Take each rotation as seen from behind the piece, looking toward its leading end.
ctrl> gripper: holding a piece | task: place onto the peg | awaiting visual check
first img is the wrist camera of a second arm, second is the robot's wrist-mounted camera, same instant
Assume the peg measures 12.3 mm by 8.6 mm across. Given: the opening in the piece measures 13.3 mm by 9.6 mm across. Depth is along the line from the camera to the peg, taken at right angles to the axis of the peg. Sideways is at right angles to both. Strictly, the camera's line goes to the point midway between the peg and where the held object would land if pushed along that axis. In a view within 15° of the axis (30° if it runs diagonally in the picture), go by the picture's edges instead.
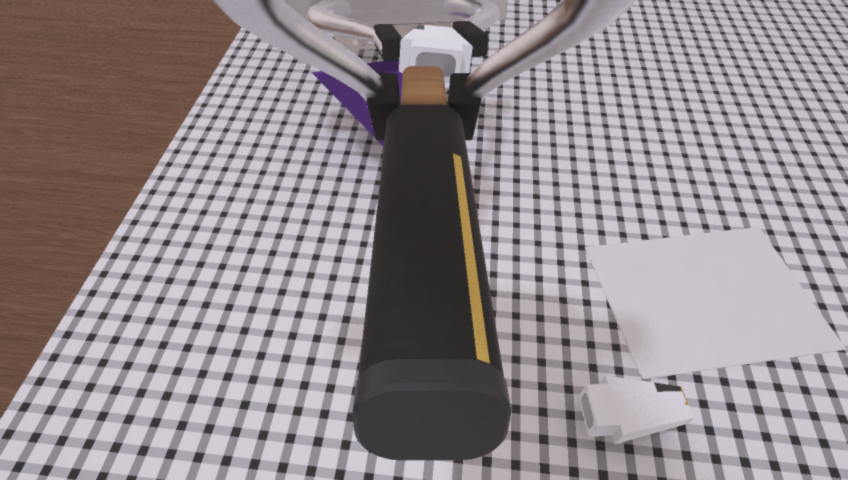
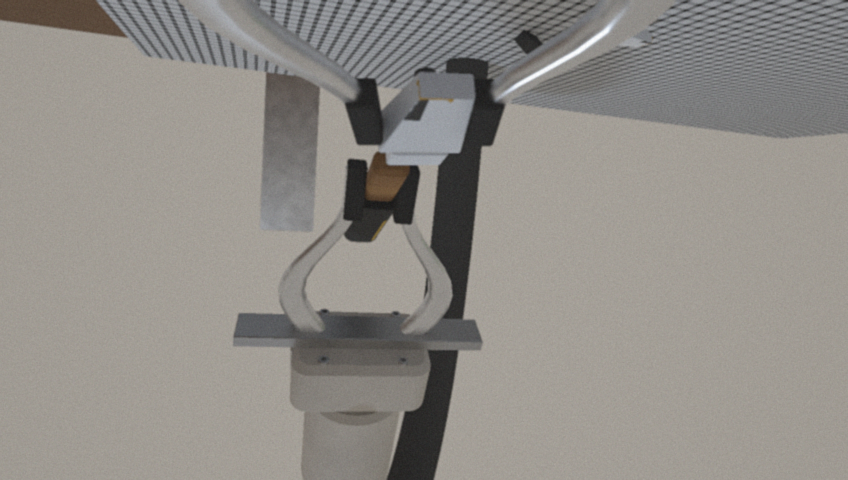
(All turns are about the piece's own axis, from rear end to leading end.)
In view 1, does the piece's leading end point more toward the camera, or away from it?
Toward
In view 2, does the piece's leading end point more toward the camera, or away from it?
Away
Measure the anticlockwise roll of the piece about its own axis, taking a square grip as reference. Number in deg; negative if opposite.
4
